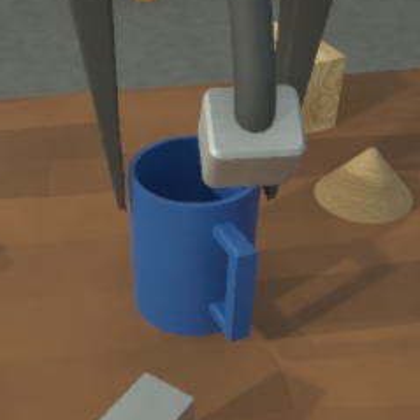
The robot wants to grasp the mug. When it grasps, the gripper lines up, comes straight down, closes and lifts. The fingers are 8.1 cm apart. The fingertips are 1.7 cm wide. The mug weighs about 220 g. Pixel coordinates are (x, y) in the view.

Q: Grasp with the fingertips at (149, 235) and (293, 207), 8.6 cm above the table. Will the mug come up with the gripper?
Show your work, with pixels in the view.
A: Way in: clear.
The fingers overlap it by 1.0 cm from their tips.
They meet a corner or a slope.
That's too steep for friction to hold.
Answer: No.
